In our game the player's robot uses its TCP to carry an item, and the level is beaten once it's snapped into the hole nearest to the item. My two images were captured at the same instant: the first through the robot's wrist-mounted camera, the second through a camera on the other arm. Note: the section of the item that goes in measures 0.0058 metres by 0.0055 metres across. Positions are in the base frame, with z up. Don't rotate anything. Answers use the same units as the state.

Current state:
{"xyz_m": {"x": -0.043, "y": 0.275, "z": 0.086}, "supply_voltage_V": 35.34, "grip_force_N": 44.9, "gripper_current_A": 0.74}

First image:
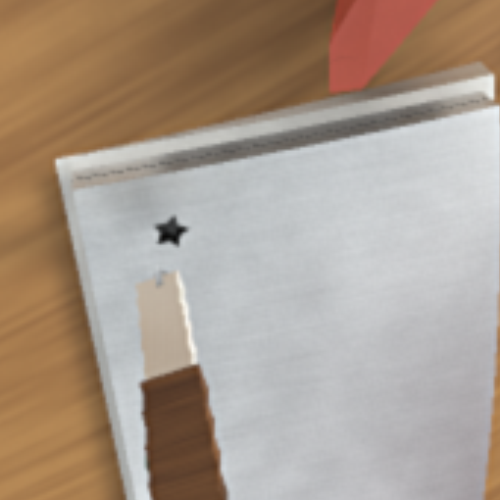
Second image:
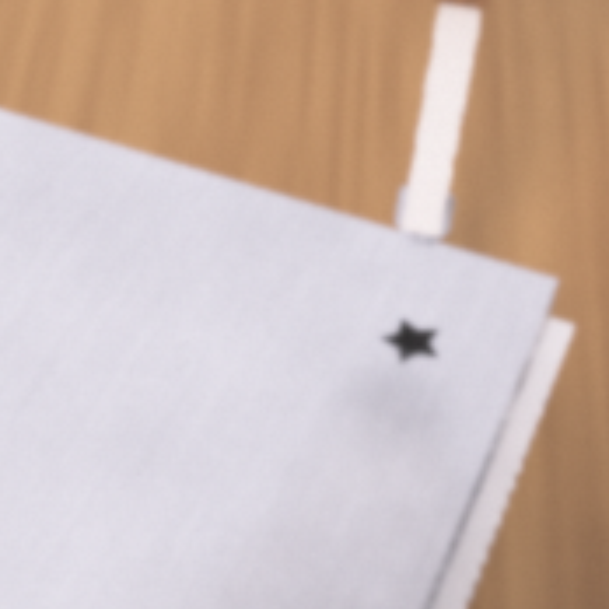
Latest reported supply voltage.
35.34 V
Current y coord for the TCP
0.275
